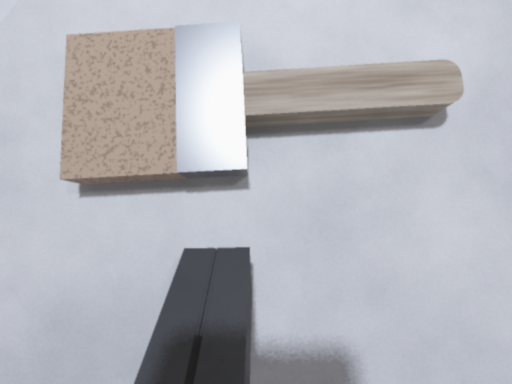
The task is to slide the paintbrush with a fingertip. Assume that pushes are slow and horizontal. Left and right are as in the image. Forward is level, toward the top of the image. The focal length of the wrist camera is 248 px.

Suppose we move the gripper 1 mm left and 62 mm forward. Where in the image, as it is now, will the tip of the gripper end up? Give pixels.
[219, 112]

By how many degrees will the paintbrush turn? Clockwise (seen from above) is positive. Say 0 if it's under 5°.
0
